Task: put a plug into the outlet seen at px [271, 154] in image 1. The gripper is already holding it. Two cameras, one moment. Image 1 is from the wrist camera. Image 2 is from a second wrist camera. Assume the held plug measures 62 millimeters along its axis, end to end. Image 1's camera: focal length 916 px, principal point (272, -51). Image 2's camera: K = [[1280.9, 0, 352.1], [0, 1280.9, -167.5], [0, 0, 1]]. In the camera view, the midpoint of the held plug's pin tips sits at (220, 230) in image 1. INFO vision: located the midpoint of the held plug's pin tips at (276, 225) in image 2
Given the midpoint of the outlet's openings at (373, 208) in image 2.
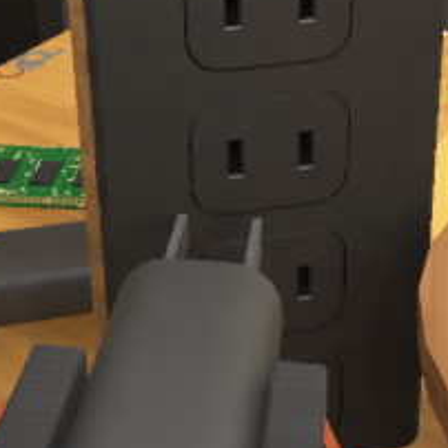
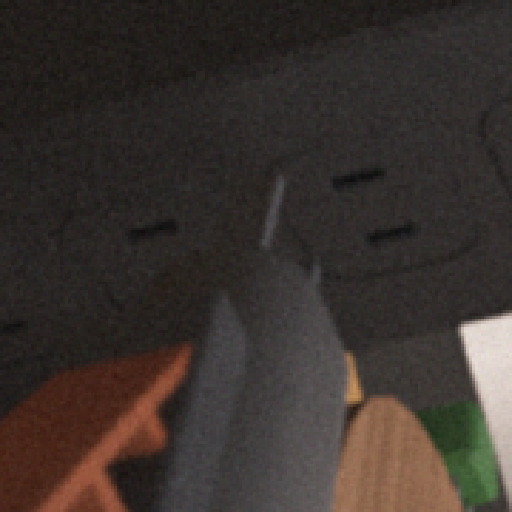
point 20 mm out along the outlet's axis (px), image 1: (300, 221)
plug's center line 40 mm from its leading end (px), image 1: (174, 425)
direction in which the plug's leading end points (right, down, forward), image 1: [0.10, -0.34, 0.93]
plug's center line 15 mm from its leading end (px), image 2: (255, 311)
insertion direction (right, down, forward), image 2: [-0.03, -0.61, 0.79]
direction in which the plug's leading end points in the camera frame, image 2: [0.10, -0.34, 0.93]
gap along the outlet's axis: 7.0 mm
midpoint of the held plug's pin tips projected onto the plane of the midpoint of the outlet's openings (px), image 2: (277, 178)
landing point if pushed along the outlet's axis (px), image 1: (213, 206)

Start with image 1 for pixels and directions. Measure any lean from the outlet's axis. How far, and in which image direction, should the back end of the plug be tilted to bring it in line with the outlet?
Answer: 18° to the right

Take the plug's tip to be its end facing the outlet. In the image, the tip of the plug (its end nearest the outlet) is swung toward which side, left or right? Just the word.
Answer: right

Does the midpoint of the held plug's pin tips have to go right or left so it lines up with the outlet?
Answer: right

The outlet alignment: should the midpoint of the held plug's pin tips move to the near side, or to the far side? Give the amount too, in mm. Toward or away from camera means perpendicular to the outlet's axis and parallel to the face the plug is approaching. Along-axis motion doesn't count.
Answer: near side, 5.9 mm

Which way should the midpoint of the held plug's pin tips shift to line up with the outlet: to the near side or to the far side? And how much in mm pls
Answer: near side, 5.9 mm

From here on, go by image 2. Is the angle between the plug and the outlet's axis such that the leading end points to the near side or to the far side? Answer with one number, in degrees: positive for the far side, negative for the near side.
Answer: +17

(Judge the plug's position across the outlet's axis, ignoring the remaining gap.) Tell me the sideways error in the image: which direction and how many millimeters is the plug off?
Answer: Left, 12.2 mm

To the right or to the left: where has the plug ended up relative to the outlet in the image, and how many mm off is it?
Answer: To the left, 12.2 mm
